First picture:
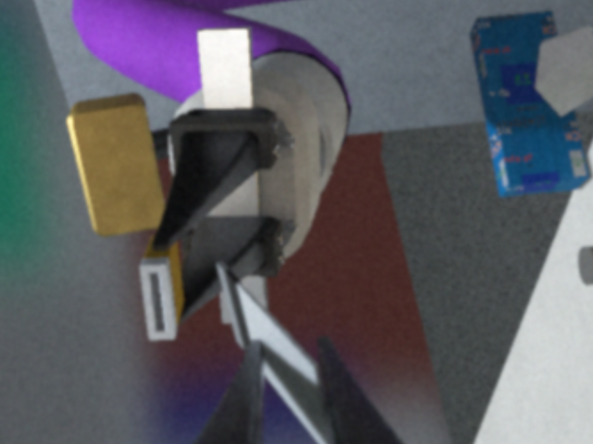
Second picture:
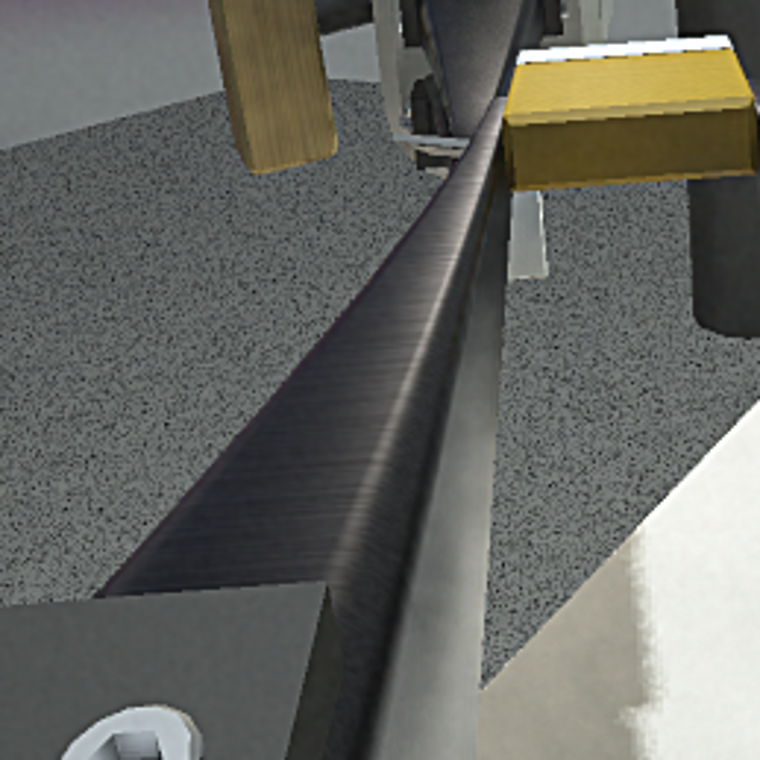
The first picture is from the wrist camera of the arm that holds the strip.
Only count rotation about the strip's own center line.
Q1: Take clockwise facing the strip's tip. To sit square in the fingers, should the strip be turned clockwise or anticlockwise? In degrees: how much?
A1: 9 degrees anticlockwise

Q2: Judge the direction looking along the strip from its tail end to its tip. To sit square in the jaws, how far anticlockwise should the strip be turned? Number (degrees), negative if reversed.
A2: -9

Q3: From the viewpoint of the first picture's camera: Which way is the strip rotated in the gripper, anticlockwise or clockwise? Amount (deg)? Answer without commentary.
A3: 9 degrees anticlockwise

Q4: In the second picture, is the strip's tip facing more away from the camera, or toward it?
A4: Toward
